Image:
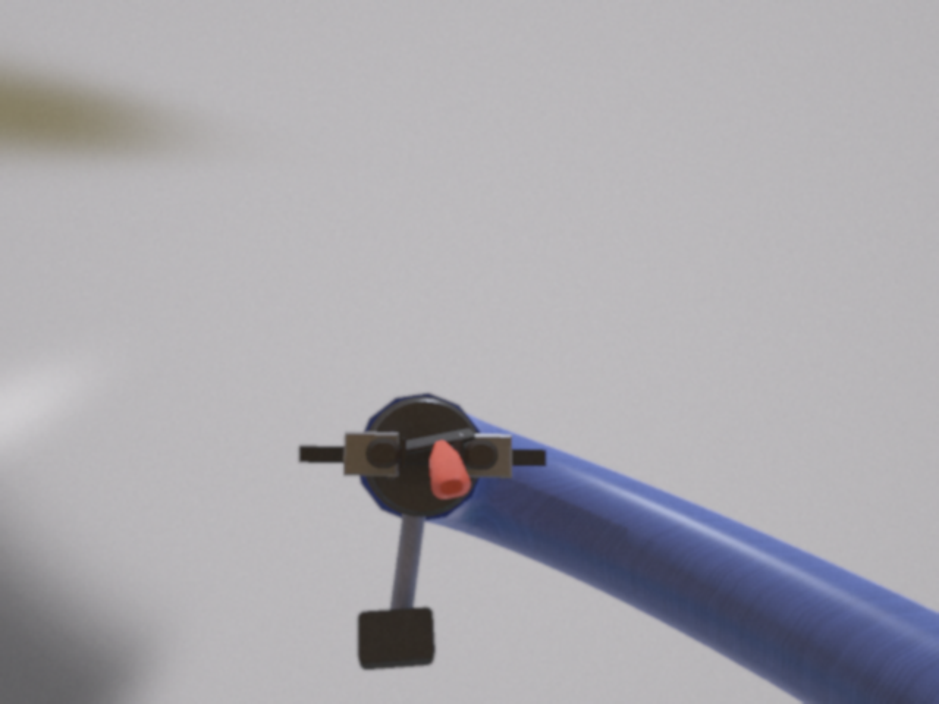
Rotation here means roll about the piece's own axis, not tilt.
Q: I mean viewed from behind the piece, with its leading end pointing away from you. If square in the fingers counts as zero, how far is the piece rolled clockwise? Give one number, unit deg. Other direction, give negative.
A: 12
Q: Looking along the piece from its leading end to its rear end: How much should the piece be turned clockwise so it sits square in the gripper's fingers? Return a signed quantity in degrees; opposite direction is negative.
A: 12
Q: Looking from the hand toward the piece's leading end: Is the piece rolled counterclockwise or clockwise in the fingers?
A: clockwise
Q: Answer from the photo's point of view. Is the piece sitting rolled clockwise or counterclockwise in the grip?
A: counterclockwise
